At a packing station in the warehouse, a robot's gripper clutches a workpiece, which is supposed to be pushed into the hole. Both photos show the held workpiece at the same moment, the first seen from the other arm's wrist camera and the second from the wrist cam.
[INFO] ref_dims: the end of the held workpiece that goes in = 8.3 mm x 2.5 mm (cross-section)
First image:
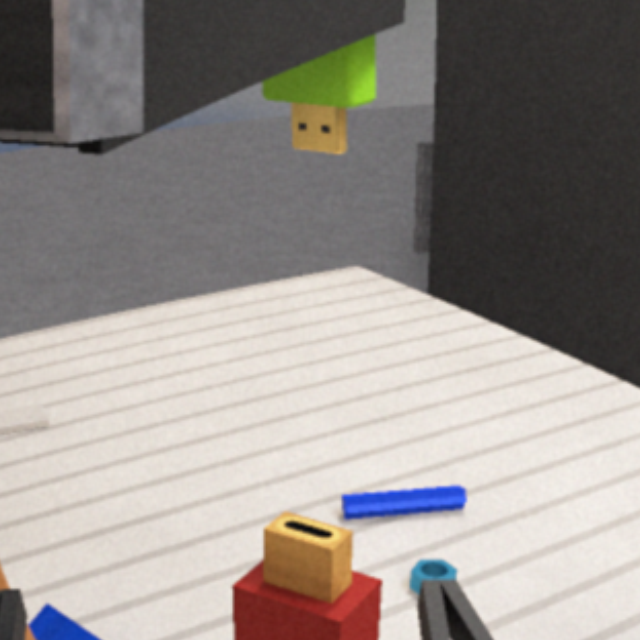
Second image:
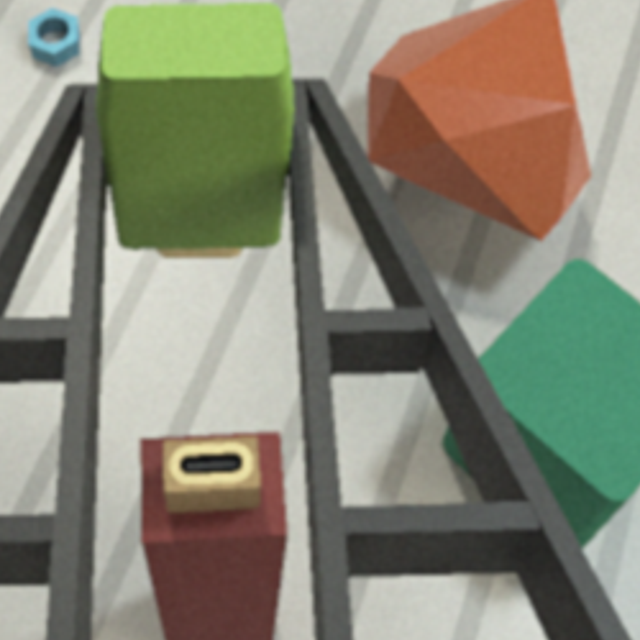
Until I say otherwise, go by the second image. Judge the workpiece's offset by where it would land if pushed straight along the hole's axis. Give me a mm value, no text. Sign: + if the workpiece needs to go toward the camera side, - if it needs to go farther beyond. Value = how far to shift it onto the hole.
2.6

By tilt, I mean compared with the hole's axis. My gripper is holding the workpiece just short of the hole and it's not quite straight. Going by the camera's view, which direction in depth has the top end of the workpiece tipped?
Toward the camera
